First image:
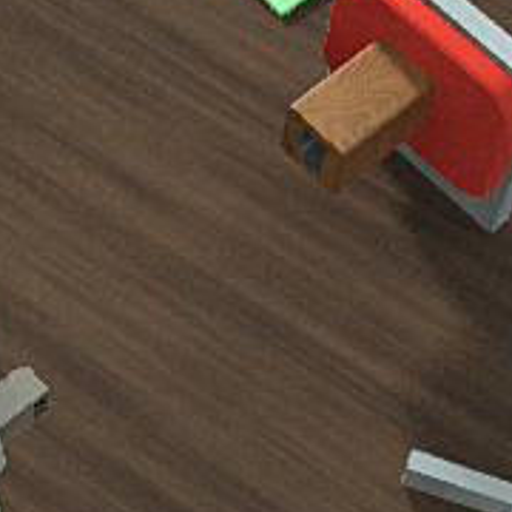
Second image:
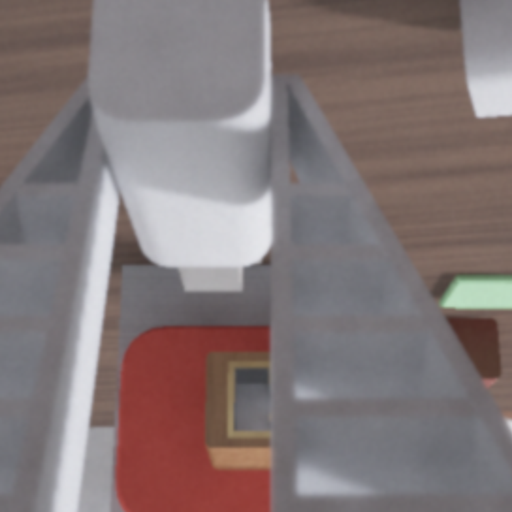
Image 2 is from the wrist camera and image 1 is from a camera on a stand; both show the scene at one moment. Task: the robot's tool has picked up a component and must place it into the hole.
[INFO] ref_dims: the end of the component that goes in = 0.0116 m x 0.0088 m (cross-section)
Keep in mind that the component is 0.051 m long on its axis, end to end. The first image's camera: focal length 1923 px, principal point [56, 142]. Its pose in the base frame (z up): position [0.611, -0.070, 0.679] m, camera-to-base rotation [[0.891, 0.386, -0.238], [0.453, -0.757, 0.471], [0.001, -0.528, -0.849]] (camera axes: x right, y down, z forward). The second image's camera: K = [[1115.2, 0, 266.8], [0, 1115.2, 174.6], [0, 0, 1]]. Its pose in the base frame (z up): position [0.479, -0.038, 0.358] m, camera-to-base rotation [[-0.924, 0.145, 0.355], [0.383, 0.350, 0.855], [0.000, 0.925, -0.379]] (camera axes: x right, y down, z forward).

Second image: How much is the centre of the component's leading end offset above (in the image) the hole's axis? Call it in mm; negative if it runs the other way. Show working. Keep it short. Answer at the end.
Tip at [214, 244], hole at [252, 399]
Gap along the axis ≈ 81.8 mm
Pushed straight in, it lands at [233, 384]
Its miss has a component of 14.1 px toward the top of the picture
Scale that way ≈ 5.35 px/mm
Offset = 14.1 / 5.35 = 2.6 mm
=> +2.6
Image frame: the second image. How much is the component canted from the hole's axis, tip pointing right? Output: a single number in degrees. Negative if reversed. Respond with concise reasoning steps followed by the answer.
Tip at [214, 244]
50 mm back along its center line: [179, 39]
If it were straight, that would be at [185, 37]
The difference has a component of 6.7 px left
At about 12.87 px/mm, that's 6.7 / 12.87 = 0.5 mm
Its back end leans asin(0.5 / 50) = 1° that way, so its tip points right
=> +1
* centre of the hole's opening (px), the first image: [311, 151]
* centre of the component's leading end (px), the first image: [38, 388]
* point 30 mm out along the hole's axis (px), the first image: [212, 228]
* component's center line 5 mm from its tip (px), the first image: [20, 403]
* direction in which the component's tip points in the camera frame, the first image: [0.75, -0.56, 0.35]
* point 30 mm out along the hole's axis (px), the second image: [249, 363]
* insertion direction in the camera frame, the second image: [0.00, 0.38, 0.93]
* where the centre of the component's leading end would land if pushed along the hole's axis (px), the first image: [321, 168]
